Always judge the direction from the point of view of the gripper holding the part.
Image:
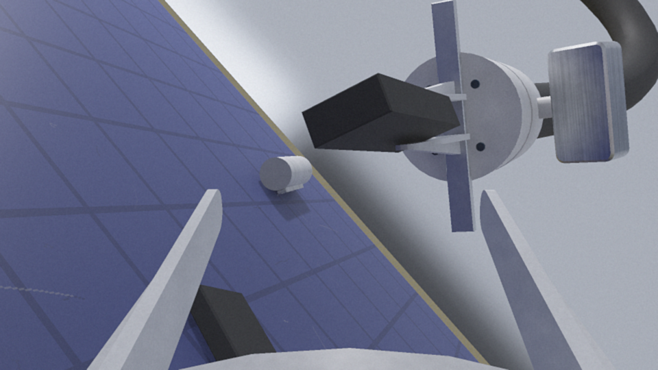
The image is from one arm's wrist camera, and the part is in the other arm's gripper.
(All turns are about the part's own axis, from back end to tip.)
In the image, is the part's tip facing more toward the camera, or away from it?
toward
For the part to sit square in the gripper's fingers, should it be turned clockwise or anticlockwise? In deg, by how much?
18° anticlockwise
